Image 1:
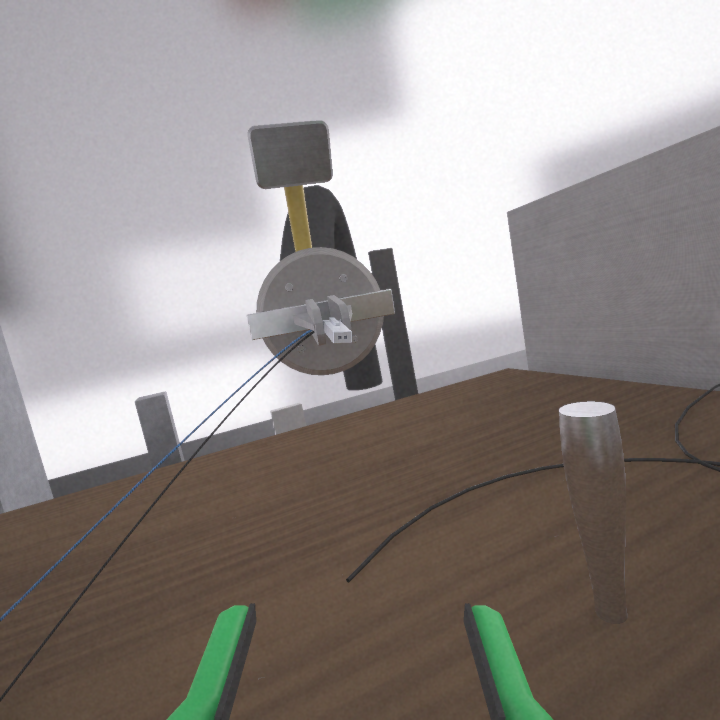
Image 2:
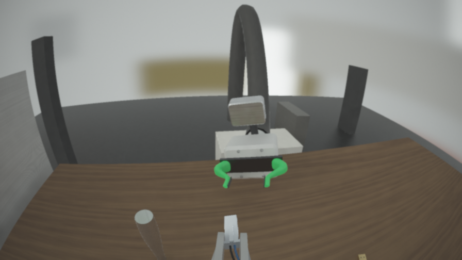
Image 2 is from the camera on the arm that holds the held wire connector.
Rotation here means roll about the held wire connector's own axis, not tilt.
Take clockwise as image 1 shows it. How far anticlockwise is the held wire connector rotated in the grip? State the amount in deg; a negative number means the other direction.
-9.5
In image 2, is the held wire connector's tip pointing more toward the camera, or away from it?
Away
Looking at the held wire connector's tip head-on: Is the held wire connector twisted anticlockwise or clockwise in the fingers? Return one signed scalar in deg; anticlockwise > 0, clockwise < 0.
-9.5
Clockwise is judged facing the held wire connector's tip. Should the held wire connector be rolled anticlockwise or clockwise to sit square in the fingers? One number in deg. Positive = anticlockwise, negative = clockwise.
9.5
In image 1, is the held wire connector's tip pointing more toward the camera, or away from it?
Toward
